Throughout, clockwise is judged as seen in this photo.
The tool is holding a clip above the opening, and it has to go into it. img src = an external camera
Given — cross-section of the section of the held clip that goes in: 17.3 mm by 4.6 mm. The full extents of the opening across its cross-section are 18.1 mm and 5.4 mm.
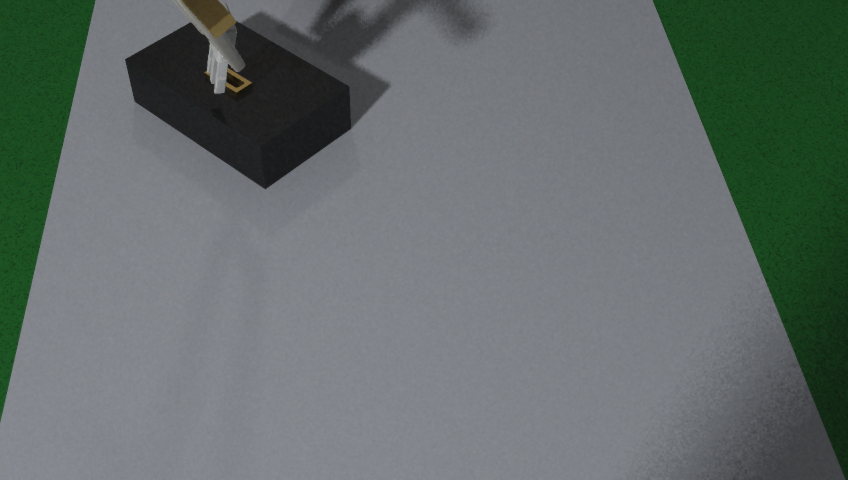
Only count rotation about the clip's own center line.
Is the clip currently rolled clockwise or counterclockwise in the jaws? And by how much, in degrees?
18° clockwise

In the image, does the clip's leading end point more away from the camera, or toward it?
Away
